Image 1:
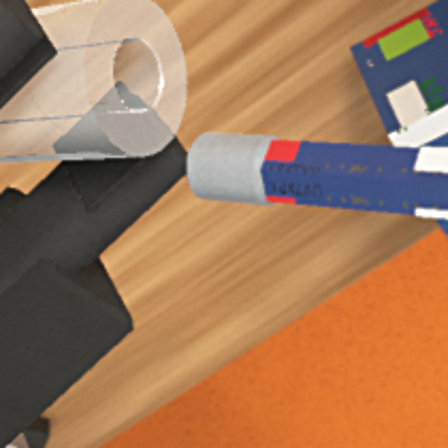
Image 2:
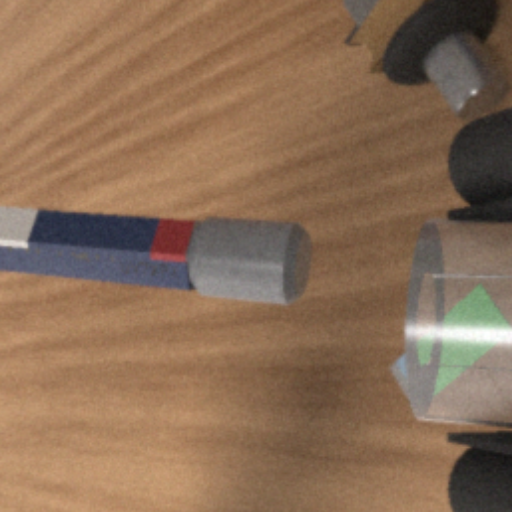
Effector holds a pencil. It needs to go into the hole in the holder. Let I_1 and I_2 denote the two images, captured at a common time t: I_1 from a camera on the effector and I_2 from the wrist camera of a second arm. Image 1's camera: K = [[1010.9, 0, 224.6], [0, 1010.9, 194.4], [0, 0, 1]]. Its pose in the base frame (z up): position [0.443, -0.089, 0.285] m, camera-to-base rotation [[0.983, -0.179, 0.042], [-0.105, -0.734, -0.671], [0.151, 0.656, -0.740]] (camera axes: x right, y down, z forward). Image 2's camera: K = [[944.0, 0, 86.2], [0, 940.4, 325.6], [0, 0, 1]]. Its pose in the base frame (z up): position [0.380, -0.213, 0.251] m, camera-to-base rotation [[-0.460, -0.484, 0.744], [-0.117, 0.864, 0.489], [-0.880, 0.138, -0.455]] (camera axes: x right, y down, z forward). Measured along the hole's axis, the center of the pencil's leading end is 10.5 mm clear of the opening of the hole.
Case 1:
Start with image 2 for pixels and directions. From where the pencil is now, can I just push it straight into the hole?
No. Tilt the pencil's rear end 4° down in the image and 4° away from the camera, pivoting on its leading end. Shift the pencil 5.5 mm down in the image and 11.4 mm away from the camera. Then guide it straight in.
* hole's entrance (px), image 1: [139, 75]
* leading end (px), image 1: [200, 165]
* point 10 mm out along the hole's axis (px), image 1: [199, 68]
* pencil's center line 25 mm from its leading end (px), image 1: [378, 178]
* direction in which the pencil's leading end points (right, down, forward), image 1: [-0.84, -0.07, 0.54]
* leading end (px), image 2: [303, 264]
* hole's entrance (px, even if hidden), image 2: [426, 319]
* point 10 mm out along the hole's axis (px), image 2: [335, 315]
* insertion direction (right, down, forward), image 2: [0.87, 0.05, -0.50]
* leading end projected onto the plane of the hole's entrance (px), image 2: [407, 266]
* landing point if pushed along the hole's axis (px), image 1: [137, 168]
